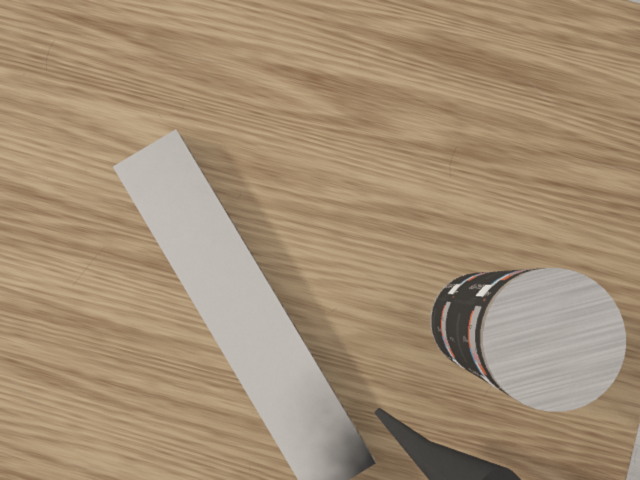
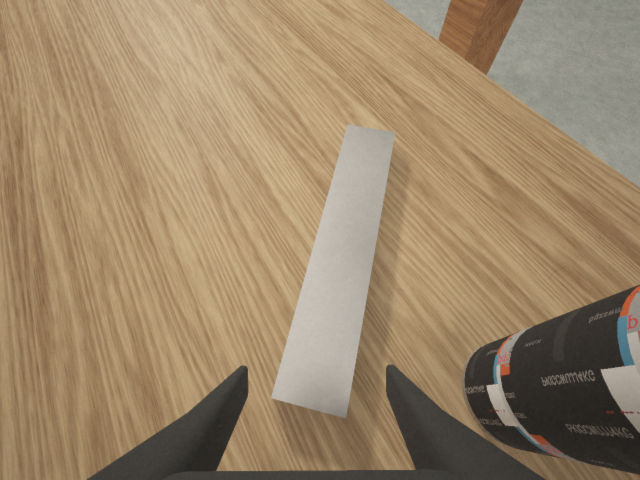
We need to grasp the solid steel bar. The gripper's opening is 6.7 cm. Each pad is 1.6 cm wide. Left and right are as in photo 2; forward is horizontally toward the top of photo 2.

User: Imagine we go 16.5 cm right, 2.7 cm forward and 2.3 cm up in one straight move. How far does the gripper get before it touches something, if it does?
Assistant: About 3.3 cm
